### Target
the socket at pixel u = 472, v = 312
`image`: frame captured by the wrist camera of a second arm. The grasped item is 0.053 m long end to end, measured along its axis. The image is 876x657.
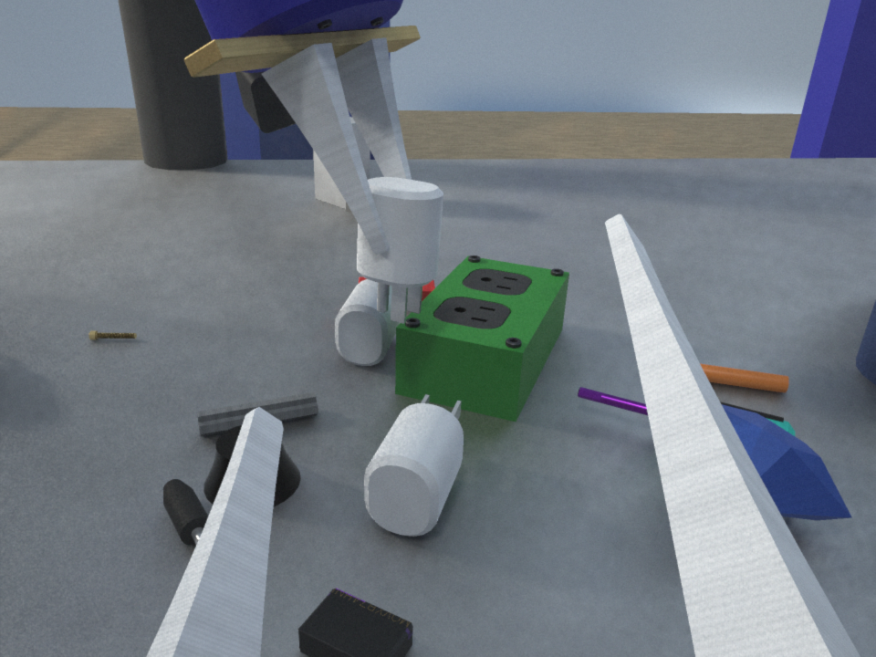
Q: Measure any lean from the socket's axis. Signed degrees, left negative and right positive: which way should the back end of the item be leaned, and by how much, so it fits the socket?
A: -2°
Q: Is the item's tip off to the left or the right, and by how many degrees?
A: The left, 2°
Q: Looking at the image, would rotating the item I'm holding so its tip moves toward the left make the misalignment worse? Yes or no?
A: Yes
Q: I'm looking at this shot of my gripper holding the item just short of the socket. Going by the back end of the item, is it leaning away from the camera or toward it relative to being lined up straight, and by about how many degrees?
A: Away from the camera, 3°
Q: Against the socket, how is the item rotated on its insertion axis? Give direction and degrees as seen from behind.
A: Clockwise 6°
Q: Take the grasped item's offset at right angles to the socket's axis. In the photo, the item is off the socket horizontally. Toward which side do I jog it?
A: The right side
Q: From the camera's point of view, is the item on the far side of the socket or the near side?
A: The near side
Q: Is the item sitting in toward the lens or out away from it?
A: in
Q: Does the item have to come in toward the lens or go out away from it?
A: out
